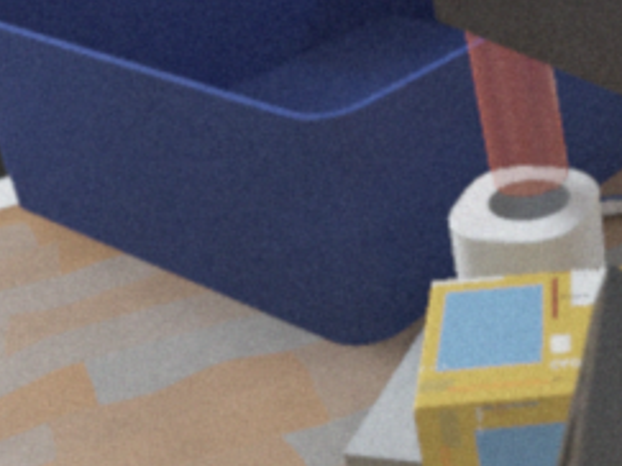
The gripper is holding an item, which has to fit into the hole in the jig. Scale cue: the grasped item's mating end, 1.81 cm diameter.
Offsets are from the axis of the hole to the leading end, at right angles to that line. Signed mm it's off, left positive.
-1.2 mm

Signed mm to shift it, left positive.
1.2 mm

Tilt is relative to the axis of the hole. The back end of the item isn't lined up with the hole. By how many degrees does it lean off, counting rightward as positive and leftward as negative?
-2.8°

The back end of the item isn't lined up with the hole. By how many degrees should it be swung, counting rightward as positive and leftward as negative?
+2.8°

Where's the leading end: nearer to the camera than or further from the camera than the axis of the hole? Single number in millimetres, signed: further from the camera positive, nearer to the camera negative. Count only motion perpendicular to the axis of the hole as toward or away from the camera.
4.1

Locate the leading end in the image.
[531, 181]

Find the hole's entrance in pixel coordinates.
[528, 199]

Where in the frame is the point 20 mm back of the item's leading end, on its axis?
[519, 106]

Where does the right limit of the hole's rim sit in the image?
[570, 194]

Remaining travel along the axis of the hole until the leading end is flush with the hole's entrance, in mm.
2.6 mm

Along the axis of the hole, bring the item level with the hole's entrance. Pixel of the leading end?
[532, 190]

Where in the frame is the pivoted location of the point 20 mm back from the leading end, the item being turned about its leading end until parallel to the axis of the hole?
[523, 107]
